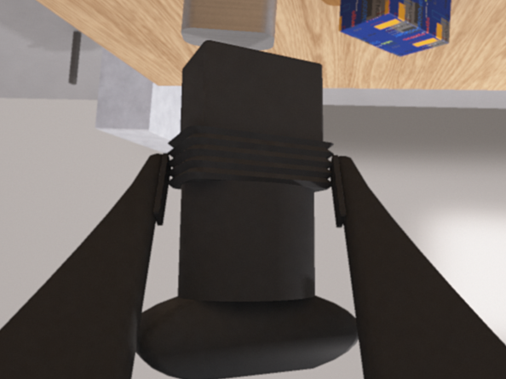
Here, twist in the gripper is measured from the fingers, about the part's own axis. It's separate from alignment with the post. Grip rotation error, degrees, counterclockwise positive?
-24.6°

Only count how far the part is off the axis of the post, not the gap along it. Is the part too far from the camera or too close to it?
Too close to the camera, by 4.9 mm.

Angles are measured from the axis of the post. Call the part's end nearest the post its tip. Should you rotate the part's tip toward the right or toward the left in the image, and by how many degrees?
Toward the right, 3.2°

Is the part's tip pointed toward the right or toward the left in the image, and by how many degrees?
Toward the left, 3.2°

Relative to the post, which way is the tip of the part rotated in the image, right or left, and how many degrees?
Left, 3.2 degrees

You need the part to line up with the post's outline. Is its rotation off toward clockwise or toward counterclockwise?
It's off toward clockwise.

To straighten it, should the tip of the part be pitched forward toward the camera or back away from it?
The tip should be pitched forward toward the camera.

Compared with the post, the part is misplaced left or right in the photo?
Right
